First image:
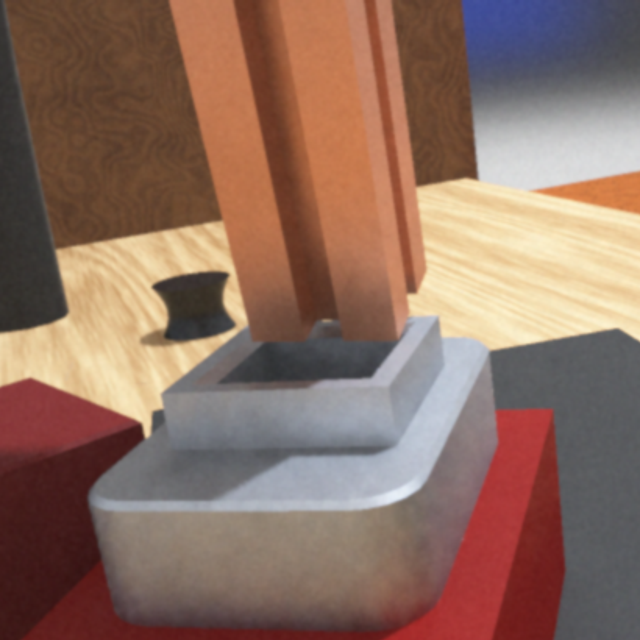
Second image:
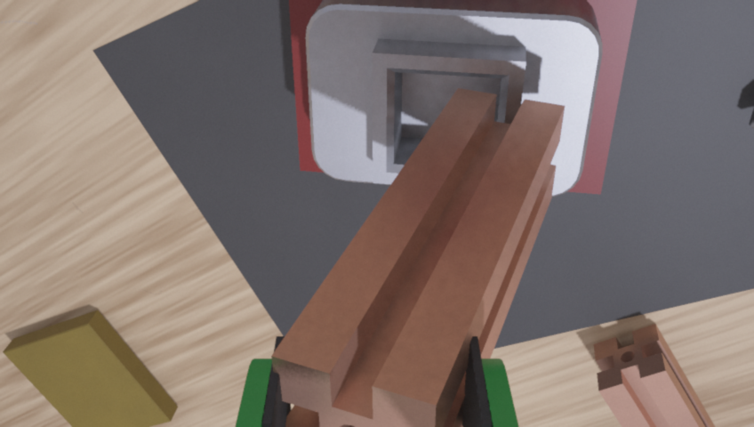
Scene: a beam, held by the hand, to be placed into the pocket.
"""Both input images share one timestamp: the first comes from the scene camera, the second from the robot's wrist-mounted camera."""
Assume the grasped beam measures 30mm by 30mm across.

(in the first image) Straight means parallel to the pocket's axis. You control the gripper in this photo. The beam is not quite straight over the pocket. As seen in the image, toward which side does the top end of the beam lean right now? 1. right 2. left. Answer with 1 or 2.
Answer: 2

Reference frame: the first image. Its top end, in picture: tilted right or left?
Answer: left

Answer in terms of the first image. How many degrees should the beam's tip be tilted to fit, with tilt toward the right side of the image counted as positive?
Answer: -2.4°

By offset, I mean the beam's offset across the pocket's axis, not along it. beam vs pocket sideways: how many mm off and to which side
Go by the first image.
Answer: 8 mm, right

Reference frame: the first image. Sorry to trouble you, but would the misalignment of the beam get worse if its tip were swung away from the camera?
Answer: Yes

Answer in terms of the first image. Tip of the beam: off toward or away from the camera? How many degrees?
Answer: Away, 12.9°

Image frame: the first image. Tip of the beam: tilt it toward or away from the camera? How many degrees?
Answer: Toward, 12.9°

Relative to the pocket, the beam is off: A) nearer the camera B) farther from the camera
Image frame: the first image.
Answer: B
